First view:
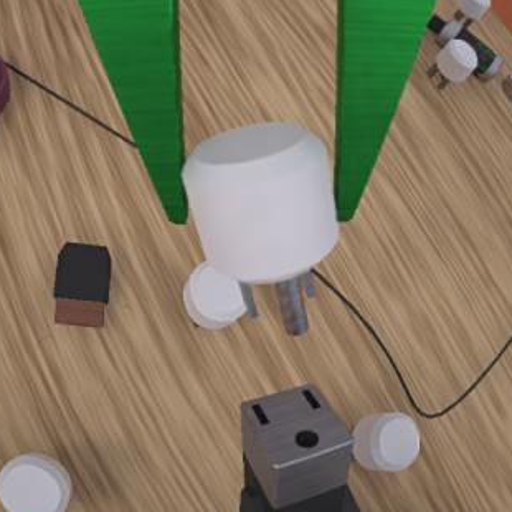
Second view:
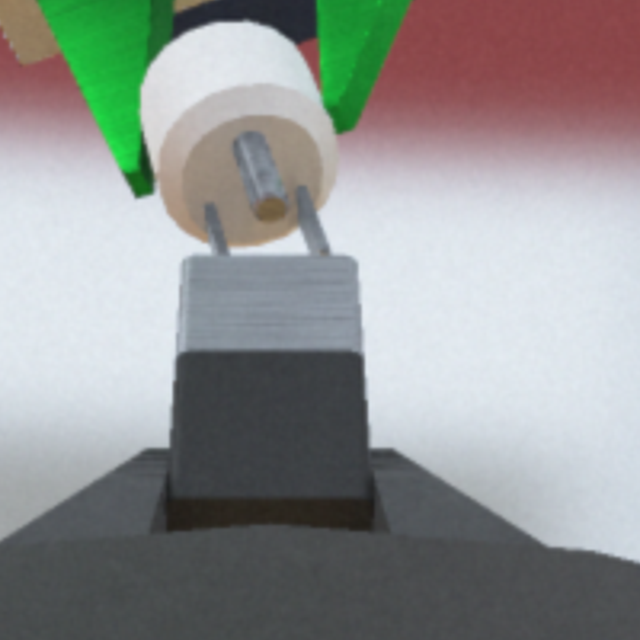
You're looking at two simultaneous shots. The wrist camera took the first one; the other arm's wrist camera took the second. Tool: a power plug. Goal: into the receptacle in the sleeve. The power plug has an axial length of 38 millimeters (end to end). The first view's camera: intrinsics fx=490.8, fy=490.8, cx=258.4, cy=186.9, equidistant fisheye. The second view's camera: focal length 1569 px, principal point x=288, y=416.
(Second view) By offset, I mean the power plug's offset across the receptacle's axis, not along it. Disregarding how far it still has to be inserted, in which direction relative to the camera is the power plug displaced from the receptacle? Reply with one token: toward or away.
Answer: away
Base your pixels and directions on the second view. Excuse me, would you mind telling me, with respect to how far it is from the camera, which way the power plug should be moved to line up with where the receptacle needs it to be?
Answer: Nearer the camera
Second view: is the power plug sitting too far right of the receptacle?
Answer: yes
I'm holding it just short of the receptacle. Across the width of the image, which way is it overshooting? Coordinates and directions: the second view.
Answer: To the right.
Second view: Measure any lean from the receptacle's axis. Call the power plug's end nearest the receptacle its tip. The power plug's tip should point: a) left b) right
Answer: a
